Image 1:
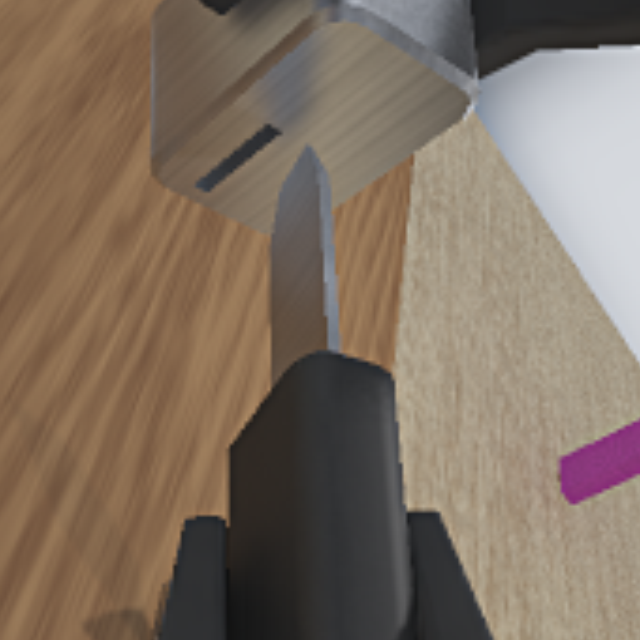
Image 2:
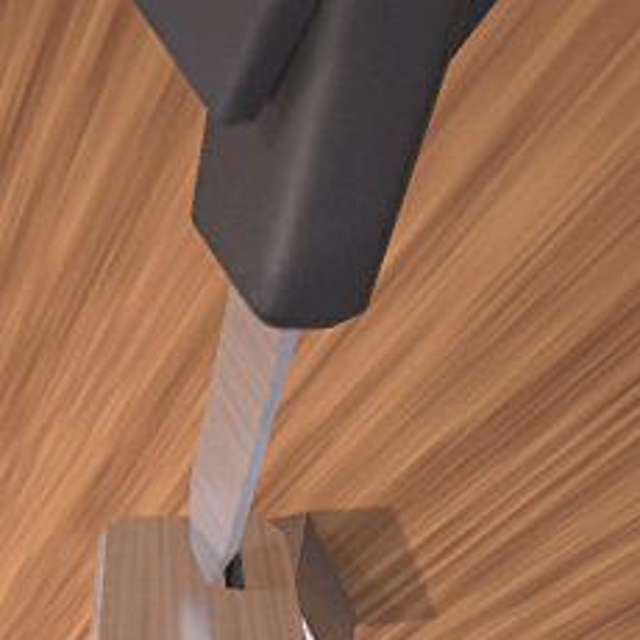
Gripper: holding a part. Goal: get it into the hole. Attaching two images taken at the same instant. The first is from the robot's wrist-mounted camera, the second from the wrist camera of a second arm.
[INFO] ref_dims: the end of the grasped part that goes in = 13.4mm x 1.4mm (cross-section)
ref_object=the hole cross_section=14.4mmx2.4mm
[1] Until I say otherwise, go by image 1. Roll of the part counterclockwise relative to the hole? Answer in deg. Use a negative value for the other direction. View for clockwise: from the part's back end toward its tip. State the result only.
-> +16
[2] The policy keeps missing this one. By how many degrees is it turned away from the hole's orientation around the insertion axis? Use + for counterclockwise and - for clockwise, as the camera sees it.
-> 16°
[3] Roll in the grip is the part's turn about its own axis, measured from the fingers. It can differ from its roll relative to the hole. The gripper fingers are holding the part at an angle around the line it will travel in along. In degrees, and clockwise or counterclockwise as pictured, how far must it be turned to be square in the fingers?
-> 25 degrees, counterclockwise
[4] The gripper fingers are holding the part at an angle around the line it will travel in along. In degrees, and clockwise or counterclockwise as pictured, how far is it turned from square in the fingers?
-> 25 degrees, clockwise
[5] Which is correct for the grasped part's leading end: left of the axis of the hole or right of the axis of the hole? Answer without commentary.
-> right
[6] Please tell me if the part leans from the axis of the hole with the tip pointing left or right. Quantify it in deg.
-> 0°
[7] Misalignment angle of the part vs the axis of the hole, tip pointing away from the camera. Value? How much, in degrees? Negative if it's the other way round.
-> +10
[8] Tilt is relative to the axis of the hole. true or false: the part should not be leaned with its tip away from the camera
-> true
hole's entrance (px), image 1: (236, 159)
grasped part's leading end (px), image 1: (295, 167)
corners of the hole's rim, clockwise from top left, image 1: (192, 185), (267, 123), (282, 132), (207, 192)
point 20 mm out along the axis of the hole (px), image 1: (239, 303)
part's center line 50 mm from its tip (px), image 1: (311, 528)
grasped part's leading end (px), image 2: (201, 563)
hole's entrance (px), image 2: (231, 556)
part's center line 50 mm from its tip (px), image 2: (314, 91)
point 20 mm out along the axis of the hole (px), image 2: (244, 409)
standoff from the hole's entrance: 2.8 mm
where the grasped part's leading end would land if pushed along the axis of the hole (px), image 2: (200, 582)
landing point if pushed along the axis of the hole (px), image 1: (294, 148)
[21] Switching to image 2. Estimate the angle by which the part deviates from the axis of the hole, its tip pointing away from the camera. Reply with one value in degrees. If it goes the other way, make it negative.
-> +7
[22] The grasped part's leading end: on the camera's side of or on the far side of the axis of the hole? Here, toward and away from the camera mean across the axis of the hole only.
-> camera's side
